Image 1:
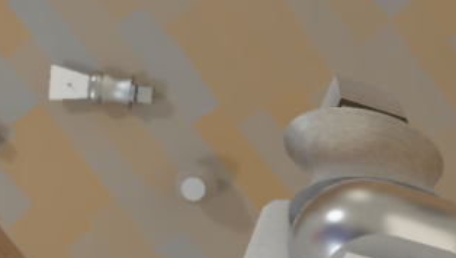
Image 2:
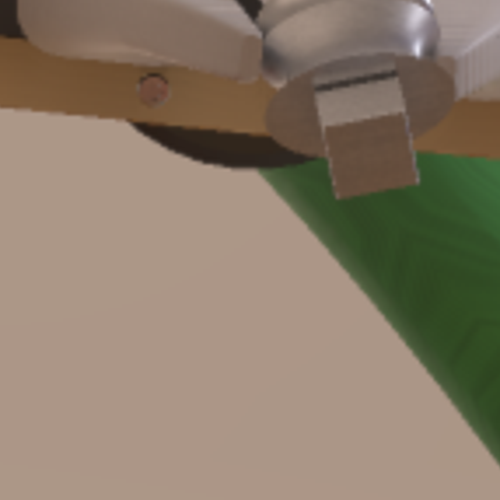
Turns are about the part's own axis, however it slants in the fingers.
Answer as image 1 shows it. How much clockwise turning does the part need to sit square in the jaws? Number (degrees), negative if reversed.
-19

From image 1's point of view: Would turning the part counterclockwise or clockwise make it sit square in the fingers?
Counterclockwise

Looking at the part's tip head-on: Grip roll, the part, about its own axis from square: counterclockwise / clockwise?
Counterclockwise

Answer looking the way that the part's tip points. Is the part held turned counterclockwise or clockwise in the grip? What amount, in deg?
Clockwise, 19°
